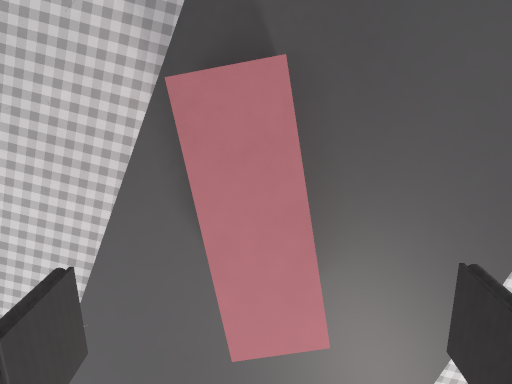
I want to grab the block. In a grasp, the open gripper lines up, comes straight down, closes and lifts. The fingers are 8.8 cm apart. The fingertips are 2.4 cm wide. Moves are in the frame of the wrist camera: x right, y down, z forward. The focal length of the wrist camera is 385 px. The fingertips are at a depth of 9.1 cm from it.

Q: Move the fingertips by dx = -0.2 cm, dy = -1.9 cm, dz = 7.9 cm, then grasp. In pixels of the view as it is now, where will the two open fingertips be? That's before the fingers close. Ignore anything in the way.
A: (156, 213) and (355, 211)

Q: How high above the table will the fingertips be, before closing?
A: 5.1 cm

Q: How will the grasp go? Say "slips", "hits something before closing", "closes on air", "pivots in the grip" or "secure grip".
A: secure grip

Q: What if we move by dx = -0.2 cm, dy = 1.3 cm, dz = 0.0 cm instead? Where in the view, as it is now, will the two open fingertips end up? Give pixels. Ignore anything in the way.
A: (72, 366) and (442, 365)

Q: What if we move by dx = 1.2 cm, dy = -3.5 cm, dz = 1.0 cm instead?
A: (144, 168) and (480, 163)

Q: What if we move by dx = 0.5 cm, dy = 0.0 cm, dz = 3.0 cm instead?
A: (139, 282) and (418, 279)

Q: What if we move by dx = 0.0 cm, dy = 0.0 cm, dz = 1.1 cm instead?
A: (100, 298) and (431, 296)

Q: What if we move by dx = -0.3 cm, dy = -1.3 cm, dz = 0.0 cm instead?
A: (69, 258) and (439, 255)
